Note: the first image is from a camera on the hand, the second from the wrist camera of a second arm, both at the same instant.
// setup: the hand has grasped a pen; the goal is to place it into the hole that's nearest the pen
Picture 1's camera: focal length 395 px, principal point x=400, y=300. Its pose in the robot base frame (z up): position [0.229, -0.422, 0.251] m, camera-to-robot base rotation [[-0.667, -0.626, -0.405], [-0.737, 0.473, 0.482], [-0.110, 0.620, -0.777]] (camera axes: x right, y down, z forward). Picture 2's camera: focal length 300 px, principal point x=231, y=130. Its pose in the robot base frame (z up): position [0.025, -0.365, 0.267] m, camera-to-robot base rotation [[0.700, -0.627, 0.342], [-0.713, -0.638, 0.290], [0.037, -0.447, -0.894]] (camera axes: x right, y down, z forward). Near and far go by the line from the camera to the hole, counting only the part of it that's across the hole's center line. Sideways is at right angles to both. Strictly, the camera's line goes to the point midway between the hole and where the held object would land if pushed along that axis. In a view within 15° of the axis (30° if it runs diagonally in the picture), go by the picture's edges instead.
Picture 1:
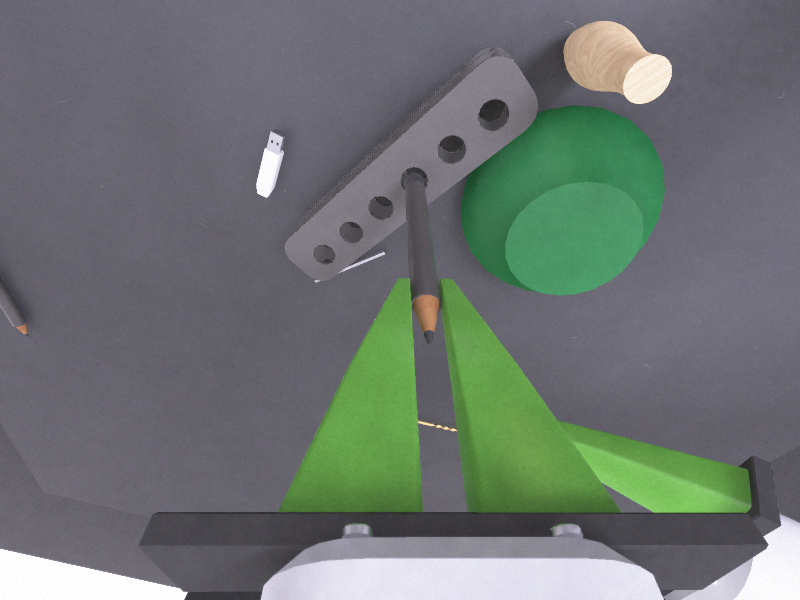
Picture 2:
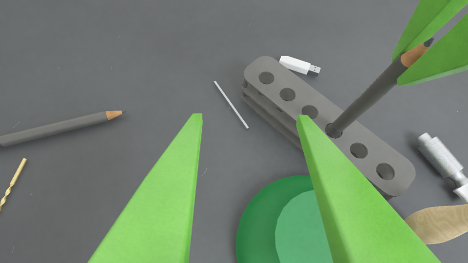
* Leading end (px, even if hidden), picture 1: x=414, y=181
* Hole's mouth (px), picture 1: x=414, y=181
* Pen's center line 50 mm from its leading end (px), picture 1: x=418, y=224
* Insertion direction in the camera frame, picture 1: [0.11, -0.62, 0.78]
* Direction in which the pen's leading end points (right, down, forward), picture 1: [-0.01, -0.63, 0.78]
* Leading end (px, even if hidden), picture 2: x=334, y=130
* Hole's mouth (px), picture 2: x=333, y=130
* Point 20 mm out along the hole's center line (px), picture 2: x=342, y=119
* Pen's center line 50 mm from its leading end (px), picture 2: x=360, y=106
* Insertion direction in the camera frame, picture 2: [-0.04, 0.45, 0.89]
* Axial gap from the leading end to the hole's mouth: 0.9 mm
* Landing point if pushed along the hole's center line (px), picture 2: x=333, y=130
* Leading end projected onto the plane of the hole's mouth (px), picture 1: x=414, y=180
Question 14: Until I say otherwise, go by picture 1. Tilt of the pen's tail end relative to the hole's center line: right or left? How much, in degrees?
Right, 7 deg
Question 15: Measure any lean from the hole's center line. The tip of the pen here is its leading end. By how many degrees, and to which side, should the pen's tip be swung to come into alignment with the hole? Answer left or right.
7 degrees, right
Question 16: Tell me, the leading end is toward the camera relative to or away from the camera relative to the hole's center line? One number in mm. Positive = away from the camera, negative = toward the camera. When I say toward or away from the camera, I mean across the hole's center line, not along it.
-0.1
